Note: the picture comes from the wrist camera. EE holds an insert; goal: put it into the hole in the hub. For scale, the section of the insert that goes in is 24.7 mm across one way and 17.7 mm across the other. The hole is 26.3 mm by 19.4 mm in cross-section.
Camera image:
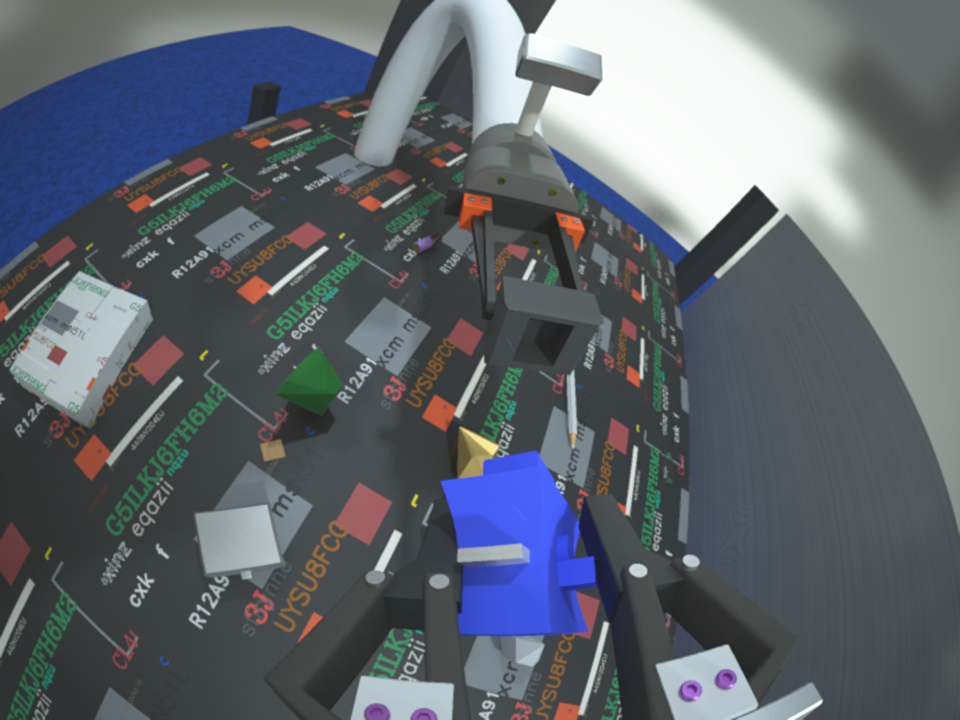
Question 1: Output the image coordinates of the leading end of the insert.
(521, 470)
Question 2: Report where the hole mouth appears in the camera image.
(542, 343)
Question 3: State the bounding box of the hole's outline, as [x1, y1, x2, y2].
[511, 317, 574, 366]
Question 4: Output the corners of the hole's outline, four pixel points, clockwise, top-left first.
(529, 317), (574, 325), (552, 366), (511, 360)
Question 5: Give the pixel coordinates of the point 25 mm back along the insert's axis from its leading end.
(523, 541)
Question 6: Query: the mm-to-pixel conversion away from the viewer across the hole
1.6
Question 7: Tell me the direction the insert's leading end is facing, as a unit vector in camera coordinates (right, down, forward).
[0.02, -0.75, 0.66]
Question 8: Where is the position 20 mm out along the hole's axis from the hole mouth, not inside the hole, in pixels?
(547, 381)
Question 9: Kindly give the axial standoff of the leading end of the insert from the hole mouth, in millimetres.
56.7
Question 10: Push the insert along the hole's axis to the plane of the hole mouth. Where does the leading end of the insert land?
(512, 346)
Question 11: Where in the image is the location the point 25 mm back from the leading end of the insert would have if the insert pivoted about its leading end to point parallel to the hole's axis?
(525, 541)
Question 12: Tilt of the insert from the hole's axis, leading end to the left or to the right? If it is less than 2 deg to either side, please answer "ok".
ok
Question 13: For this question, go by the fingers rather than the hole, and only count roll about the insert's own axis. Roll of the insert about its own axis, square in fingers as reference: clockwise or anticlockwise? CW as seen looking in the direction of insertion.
Anticlockwise
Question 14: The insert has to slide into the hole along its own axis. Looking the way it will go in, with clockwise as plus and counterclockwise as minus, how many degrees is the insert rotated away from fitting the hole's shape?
-35°
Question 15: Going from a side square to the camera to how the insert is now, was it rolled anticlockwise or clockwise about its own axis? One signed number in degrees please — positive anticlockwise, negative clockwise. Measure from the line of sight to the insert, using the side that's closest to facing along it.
+16
